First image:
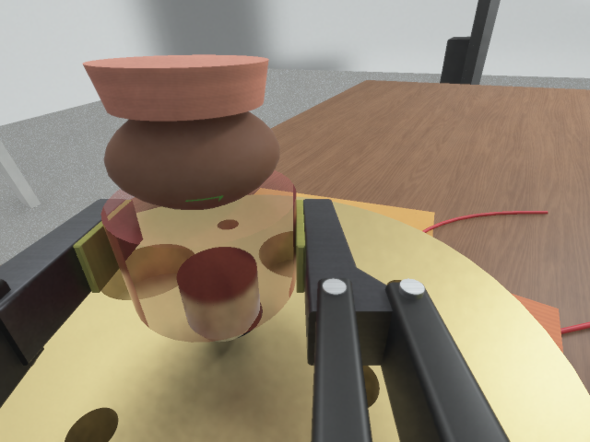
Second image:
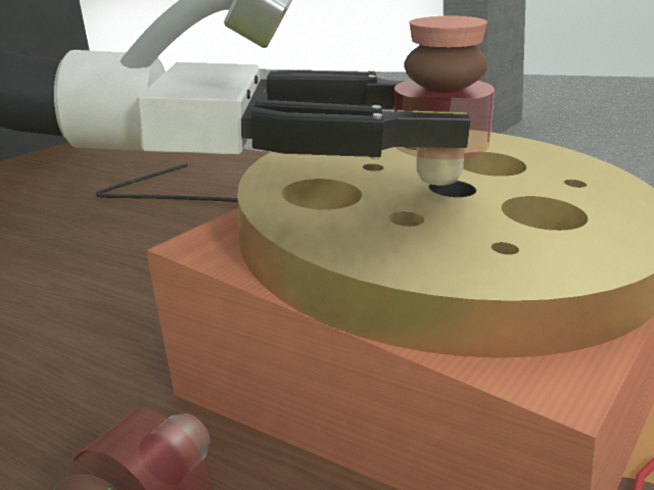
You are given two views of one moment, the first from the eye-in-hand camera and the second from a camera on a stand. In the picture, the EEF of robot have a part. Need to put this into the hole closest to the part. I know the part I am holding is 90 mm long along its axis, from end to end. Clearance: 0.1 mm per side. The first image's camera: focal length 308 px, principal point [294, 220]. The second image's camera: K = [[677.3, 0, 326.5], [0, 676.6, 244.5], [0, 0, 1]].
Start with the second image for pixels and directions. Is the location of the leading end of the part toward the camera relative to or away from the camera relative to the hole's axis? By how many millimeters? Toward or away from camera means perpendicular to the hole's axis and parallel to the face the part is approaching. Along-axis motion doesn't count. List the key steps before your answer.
The second image: tip at [439, 178], hole at [452, 188]
The first image: tip at [225, 318], hole at [229, 313]
Let g be the gap along the axis, d the offset away from the second image's camera, and s the offset to the right in the second image
s ≈ -8.6 mm
In the second image it looks 5.0 mm out along the axis: 0.93 g + 0.36 d = 5.0
In the first image it looks -1.4 mm across the axis (right is positive): -0.9 d + 0.44 s = -1.4
Solving: g = 6.4 mm, d = -2.6 mm
So: toward, 2.6 mm

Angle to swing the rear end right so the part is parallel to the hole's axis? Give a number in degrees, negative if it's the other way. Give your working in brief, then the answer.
Tip at [439, 178]
50 mm back along its center line: [443, 95]
If it were straight, that would be at [448, 95]
The difference has a component of 4.4 px left
At about 1.8 px/mm, that's 4.4 / 1.8 = 2.4 mm
Its rear end leans asin(2.4 / 50) = 3° that way, so its tip points right
So: 3

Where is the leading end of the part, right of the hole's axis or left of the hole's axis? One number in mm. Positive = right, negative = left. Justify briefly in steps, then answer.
Tip at [439, 178], hole at [452, 188]
Gap along the axis ≈ 6.4 mm
Pushed straight in, it lands at [437, 188]
Its miss has a component of 14.5 px left
Scale that way ≈ 1.69 px/mm
Offset = 14.5 / 1.69 = 8.6 mm
So: -8.6
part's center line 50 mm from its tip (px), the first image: [206, 205]
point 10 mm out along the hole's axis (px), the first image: [226, 295]
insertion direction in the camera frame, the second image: [-0.03, 0.89, 0.45]
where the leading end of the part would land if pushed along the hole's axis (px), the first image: [227, 329]
